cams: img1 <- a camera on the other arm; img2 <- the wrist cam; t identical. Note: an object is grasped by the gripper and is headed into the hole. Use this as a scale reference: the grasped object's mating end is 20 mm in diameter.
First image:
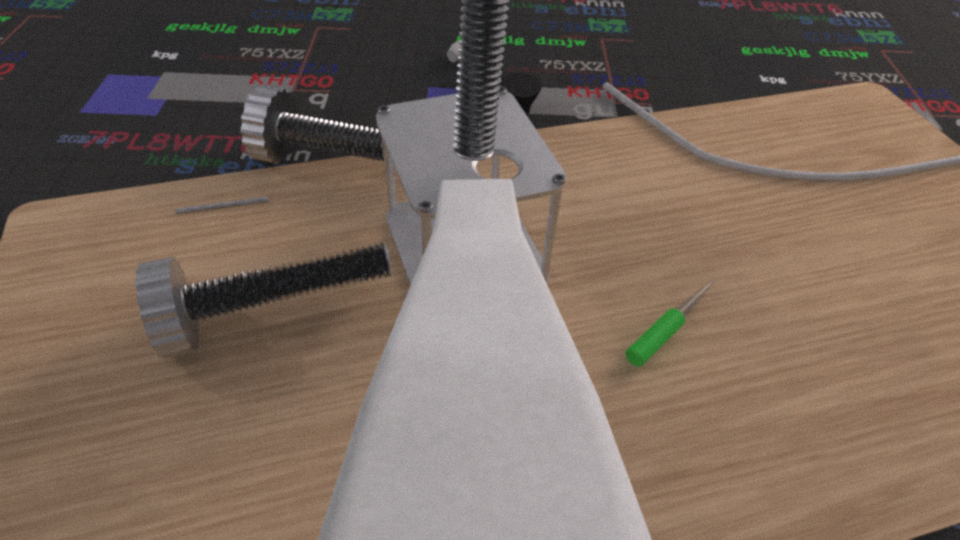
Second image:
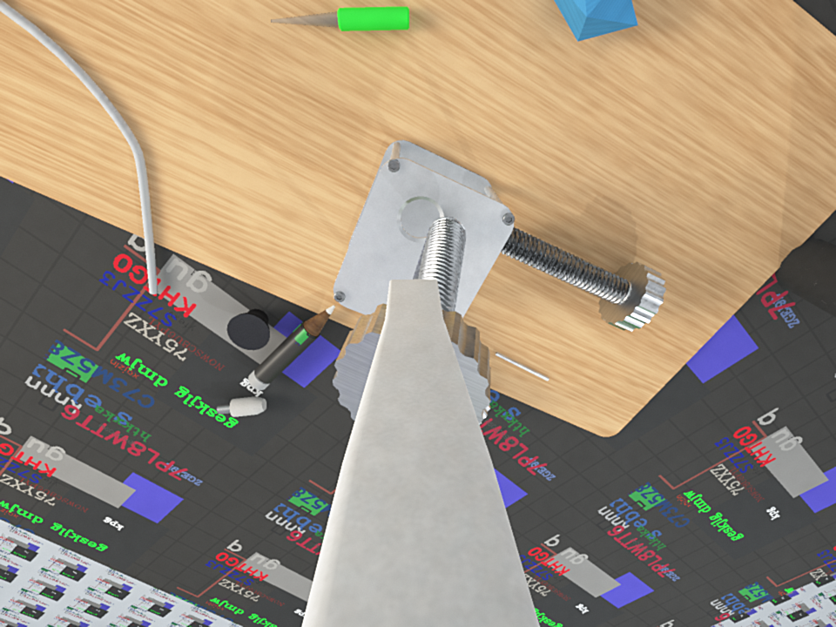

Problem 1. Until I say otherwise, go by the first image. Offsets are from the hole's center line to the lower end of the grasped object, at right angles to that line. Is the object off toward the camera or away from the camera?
toward the camera
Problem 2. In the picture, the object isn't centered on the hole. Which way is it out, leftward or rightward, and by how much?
Leftward, 12 mm
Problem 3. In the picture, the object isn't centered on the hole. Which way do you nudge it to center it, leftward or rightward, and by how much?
Rightward, 12 mm
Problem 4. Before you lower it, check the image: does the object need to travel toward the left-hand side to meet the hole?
No
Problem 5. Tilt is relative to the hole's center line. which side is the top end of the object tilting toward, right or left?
right
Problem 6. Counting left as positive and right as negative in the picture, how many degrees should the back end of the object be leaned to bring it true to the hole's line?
2°
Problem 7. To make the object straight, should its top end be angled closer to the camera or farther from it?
It should be angled closer to the camera.
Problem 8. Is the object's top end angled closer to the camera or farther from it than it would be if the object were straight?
It's angled farther from the camera.
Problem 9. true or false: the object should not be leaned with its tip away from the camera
false
